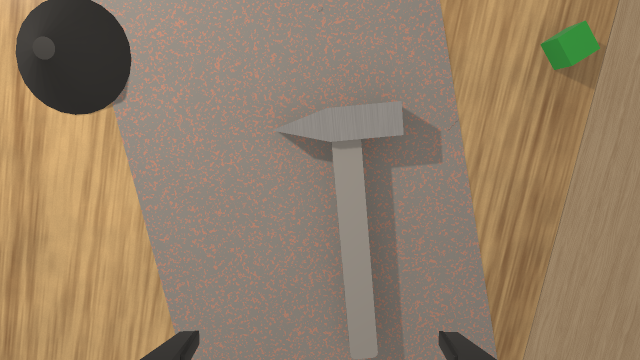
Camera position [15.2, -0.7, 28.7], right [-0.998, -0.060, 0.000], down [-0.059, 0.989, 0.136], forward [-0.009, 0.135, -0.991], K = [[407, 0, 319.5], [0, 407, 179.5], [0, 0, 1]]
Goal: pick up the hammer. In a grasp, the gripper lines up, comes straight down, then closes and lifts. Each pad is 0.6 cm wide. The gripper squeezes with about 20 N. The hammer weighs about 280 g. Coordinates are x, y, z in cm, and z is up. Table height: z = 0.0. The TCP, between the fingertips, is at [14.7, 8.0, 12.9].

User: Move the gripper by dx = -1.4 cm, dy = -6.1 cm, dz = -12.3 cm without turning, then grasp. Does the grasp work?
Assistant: Yes.

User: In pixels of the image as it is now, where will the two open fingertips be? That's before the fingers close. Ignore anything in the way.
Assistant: [274, 164] and [416, 164]

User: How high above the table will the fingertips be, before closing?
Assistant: 0.6 cm

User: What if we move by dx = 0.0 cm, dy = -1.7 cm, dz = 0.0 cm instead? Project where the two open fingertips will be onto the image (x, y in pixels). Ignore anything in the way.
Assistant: [200, 296] and [442, 297]

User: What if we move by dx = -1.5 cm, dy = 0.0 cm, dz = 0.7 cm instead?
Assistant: [233, 348] and [482, 349]

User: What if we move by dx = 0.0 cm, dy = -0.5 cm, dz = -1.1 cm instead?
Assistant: [206, 313] and [432, 313]

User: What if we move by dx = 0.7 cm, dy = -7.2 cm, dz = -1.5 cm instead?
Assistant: [197, 159] and [429, 160]
